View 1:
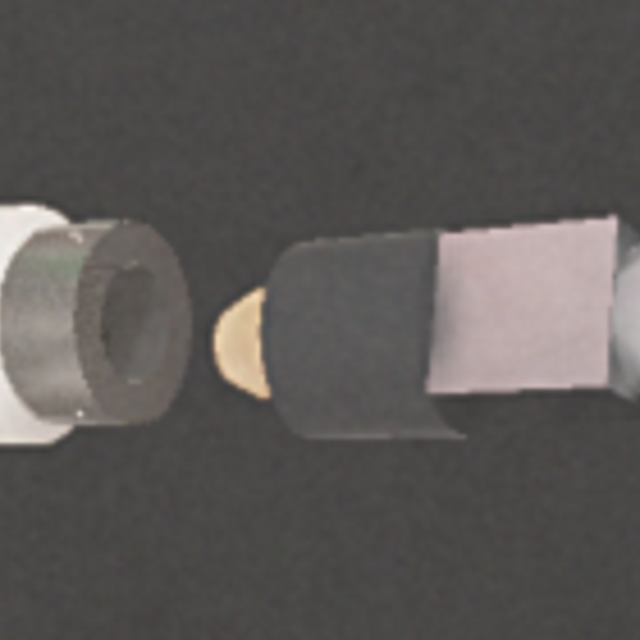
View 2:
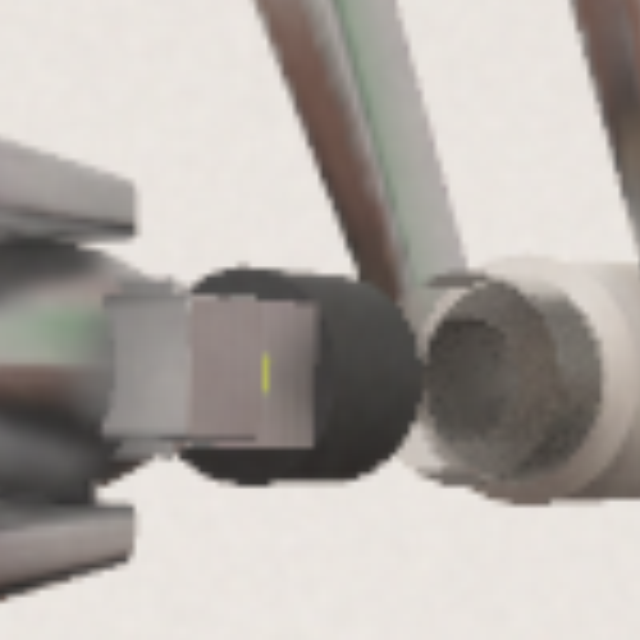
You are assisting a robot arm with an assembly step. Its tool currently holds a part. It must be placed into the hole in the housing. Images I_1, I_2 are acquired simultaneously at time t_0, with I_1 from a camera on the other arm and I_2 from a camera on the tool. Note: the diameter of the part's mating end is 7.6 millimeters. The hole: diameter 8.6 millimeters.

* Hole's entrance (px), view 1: (134, 322)
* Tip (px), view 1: (235, 346)
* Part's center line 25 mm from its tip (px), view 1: (572, 324)
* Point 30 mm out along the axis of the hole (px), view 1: (519, 312)
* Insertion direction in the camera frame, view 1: [-0.77, 0.00, 0.64]
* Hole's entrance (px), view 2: (462, 379)
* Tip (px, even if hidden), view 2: (375, 381)
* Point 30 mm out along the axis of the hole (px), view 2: (224, 375)
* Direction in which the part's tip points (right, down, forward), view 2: [0.52, -0.02, 0.85]
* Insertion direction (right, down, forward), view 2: [0.56, -0.03, 0.83]
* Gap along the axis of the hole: 9 mm
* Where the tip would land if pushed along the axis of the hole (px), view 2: (439, 382)
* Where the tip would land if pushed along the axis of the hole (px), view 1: (133, 347)

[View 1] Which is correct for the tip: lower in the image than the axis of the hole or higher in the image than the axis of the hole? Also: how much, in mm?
Lower, 2 mm

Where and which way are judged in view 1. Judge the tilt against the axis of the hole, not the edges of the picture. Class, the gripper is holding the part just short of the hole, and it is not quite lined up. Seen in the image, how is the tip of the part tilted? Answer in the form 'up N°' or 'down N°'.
down 2°

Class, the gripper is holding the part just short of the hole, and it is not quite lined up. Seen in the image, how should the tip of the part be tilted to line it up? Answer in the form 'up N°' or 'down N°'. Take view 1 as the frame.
up 2°

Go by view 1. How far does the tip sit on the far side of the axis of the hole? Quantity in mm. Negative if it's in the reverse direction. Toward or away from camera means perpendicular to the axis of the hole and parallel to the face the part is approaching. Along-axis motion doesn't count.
0

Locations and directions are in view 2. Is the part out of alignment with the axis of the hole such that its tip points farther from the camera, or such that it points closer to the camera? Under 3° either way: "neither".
neither

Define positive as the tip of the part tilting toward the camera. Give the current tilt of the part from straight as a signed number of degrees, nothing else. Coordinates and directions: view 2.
-2
